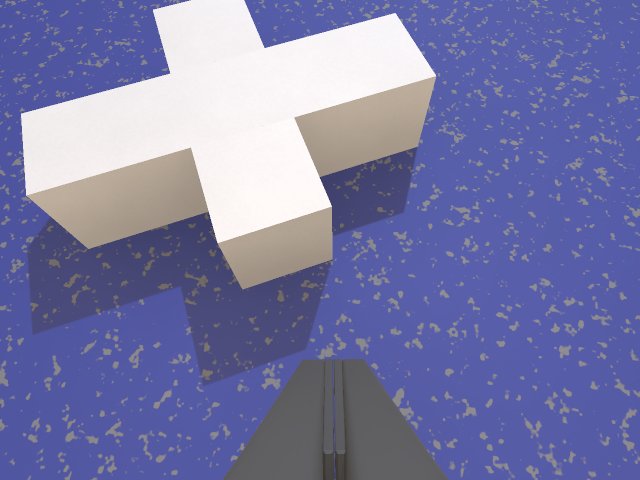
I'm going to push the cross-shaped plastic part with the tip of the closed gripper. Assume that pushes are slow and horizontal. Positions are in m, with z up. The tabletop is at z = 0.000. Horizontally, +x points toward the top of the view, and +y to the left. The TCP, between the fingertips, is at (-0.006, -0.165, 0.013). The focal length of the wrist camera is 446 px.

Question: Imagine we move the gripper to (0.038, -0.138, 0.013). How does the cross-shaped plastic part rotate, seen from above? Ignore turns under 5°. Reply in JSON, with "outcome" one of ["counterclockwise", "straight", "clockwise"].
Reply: {"outcome": "clockwise"}
